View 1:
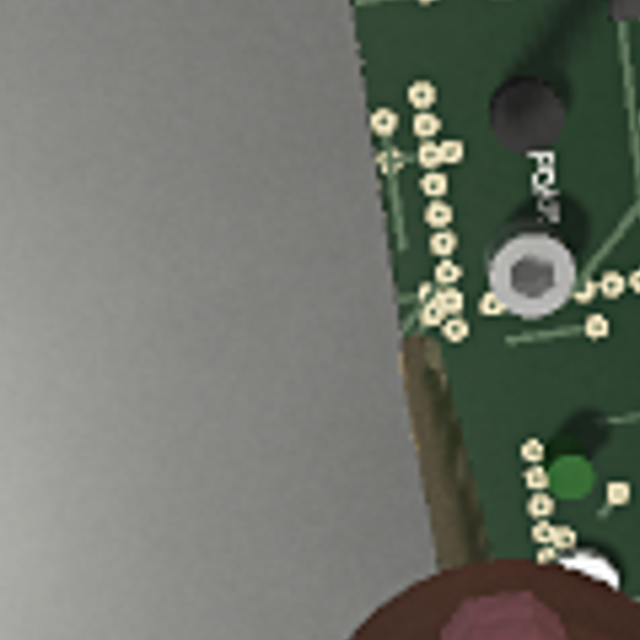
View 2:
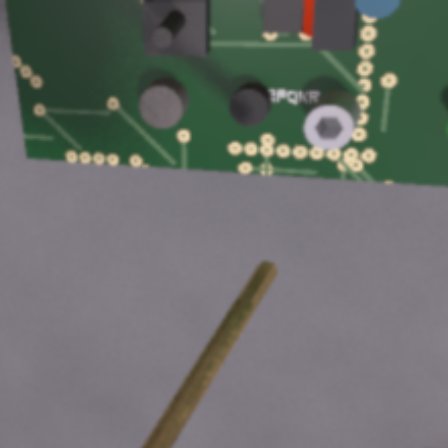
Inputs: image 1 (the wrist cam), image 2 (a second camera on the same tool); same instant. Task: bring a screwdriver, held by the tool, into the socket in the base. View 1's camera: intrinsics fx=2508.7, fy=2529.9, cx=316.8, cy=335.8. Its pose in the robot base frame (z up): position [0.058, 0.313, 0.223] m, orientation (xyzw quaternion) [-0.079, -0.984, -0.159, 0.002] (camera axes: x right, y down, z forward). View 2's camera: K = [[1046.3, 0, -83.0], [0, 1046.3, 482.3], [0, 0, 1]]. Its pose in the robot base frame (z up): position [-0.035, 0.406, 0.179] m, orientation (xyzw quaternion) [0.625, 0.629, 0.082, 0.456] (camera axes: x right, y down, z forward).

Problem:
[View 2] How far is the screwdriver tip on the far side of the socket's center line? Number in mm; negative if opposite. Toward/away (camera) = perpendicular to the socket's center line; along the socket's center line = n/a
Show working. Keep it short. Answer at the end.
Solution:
View 2: leading end at (267, 268), socket at (328, 128)
View 1: leading end at (418, 352), socket at (532, 276)
Let g be the gap along the axis, d the offset away from view 2's camera, and s the offset to the right in view 2
s ≈ 1.3 mm
In view 2 it looks 20.1 mm out along the axis: 0.49 g + 0.87 d - 0.01 s = 20.1
In view 1 it looks 2.2 mm out along the axis: 0.31 g - 0.52 d + 0.8 s = 2.2
Solving: g = 21.9 mm, d = 10.8 mm
Final answer: 10.8
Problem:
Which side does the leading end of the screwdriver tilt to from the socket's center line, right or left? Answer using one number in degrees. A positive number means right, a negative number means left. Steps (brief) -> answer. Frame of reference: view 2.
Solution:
Leading end at (267, 268)
30 mm back along its center line: (188, 396)
If it were straight, that would be at (202, 398)
The difference has a component of 13.6 px left
At about 7.94 px/mm, that's 13.6 / 7.94 = 1.7 mm
Its back end leans asin(1.7 / 30) = 3° that way, so its leading end points right
Final answer: 3
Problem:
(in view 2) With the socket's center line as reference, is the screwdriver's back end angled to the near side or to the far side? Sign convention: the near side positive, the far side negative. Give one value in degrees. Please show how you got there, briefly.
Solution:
If it were straight, the screwdriver would be seen about 36° from end-on
It's seen about 38° from end-on
Its back end leans 38 - 36 = 2° to the far side, so its leading end points to the near side
Final answer: -2
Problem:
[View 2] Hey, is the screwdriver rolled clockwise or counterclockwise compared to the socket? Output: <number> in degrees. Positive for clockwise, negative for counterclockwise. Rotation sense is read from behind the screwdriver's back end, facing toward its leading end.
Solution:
9
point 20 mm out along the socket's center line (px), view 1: (562, 354)
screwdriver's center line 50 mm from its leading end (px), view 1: (473, 592)
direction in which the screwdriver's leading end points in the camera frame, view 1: [-0.02, -0.25, 0.97]
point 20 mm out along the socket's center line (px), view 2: (293, 197)
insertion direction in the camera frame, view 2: [0.47, -0.67, 0.57]
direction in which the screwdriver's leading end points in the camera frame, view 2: [0.52, -0.66, 0.54]
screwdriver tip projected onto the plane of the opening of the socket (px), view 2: (306, 190)
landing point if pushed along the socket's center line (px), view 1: (400, 266)
